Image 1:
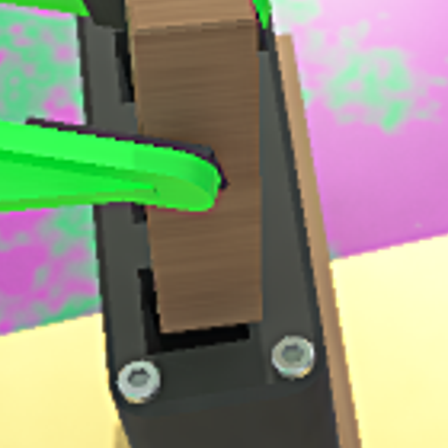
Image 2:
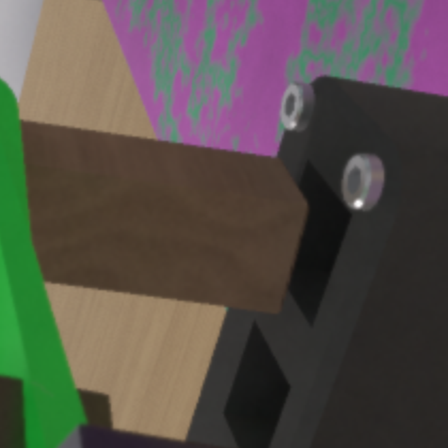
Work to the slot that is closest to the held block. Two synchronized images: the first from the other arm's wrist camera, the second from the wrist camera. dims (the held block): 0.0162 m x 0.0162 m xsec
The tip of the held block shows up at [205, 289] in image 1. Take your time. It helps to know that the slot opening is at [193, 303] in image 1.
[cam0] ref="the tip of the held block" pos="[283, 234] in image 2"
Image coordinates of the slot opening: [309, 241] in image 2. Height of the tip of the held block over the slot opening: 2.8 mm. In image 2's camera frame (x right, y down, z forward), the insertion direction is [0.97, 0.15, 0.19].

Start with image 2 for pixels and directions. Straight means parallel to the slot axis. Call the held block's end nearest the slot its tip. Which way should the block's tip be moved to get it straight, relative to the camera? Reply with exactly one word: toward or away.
away

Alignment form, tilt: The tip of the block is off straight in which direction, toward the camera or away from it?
The tip is off straight by 6° toward the camera.

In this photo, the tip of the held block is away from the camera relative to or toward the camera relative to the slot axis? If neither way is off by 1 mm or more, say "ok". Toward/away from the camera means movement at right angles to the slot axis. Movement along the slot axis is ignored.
Away

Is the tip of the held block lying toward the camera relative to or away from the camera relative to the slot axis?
Away

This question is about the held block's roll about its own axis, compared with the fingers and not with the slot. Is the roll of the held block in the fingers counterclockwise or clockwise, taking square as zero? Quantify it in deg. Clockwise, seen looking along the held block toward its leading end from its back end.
24° counterclockwise
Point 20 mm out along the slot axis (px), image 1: [175, 236]
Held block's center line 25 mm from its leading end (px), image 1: [200, 193]
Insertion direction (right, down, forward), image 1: [0.00, 0.52, 0.86]
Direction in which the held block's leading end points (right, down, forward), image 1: [-0.09, 0.57, 0.82]
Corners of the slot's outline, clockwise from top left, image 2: [307, 158], [352, 214], [311, 328], [272, 264]
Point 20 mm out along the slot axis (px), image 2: [169, 221]
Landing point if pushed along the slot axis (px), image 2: [302, 236]
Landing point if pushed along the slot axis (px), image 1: [208, 298]
